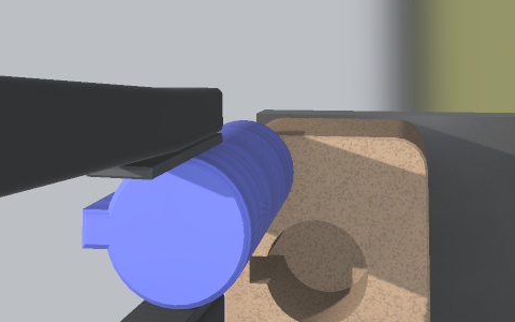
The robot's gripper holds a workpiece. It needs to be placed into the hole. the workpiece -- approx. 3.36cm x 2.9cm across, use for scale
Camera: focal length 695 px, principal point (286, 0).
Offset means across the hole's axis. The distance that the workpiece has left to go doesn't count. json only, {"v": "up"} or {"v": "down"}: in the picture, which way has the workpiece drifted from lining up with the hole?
{"v": "up"}
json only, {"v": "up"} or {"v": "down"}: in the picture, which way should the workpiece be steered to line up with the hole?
{"v": "down"}
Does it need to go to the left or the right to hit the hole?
right
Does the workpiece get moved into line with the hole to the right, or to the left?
right
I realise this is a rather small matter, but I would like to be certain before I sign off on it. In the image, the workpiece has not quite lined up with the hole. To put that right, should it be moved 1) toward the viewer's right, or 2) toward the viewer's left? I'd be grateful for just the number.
1
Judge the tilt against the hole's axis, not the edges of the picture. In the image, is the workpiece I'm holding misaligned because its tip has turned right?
No
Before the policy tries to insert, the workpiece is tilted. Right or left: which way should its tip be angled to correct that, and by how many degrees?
Right, 2 degrees
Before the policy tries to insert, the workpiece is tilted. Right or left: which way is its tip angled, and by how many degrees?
Left, 2 degrees
